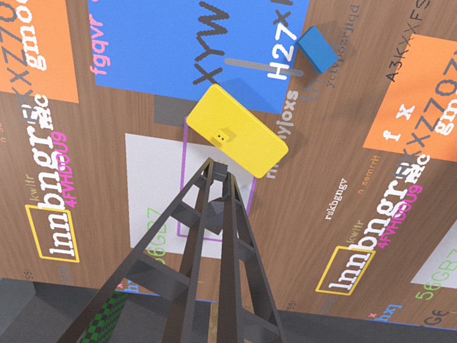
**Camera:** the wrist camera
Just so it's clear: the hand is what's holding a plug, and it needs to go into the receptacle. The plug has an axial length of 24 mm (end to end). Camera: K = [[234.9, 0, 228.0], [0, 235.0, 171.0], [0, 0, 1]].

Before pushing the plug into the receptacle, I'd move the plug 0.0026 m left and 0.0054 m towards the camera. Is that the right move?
No. Turn the plug 23° clockwise, as seen from its tail end. Then make that move, and guide it straight in.
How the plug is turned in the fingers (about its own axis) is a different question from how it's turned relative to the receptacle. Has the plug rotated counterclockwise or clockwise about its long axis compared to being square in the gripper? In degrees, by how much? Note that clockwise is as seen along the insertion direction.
Unclear from this view: probably between 2° clockwise and 39° counterclockwise. A closer look or another angle would help.
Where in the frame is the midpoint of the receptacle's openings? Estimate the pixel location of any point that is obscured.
[220, 137]
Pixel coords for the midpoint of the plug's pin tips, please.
[221, 160]
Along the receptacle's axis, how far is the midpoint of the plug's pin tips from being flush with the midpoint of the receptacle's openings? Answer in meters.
0.0292 m
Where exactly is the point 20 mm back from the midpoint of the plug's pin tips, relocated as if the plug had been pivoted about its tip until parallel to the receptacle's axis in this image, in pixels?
[220, 175]
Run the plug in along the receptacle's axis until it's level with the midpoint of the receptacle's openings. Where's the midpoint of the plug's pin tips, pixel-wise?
[223, 145]
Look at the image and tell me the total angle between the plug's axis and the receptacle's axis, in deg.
2°
